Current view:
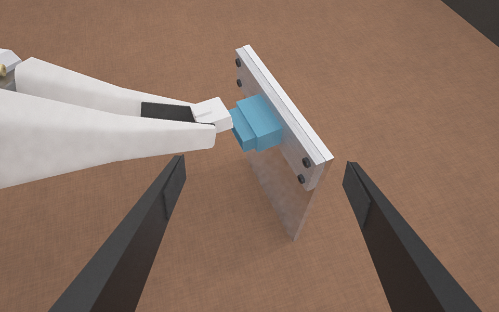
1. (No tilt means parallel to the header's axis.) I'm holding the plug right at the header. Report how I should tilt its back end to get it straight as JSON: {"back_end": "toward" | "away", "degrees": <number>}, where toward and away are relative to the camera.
{"back_end": "toward", "degrees": 3}
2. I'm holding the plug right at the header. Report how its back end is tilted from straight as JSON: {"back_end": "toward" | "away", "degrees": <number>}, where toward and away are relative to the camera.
{"back_end": "away", "degrees": 3}
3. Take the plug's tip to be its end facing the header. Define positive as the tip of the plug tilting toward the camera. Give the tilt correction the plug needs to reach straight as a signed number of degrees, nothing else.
-3
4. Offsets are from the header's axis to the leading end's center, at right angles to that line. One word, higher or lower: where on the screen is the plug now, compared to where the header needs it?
higher
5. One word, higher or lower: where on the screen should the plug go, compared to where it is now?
lower
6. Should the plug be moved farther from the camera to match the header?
Yes
